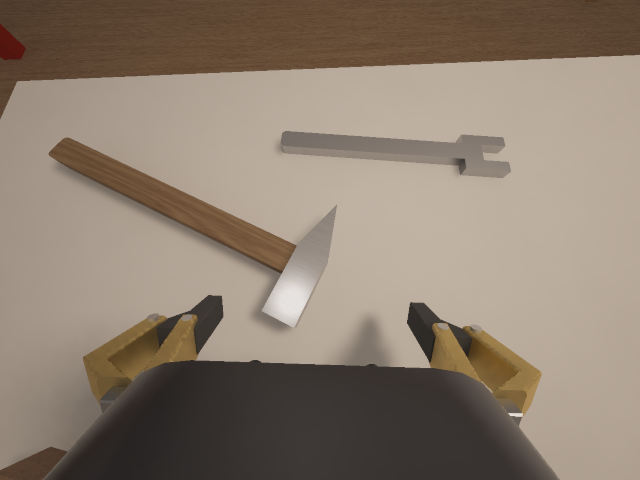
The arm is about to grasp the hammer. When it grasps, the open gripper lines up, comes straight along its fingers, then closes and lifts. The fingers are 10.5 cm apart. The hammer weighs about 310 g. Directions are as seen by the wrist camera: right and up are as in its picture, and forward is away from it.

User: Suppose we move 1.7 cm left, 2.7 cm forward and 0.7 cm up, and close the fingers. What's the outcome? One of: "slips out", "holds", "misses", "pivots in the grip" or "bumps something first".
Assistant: holds

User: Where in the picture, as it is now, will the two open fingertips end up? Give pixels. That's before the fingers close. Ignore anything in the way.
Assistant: (213, 284) and (368, 289)

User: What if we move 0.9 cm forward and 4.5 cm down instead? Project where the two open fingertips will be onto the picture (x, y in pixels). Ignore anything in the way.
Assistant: (228, 377) and (402, 383)

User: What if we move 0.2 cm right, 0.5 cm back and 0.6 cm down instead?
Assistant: (222, 319) and (415, 326)

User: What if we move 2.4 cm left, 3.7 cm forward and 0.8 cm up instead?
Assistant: (210, 281) and (356, 286)

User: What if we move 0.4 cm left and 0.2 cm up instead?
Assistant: (215, 303) and (401, 310)
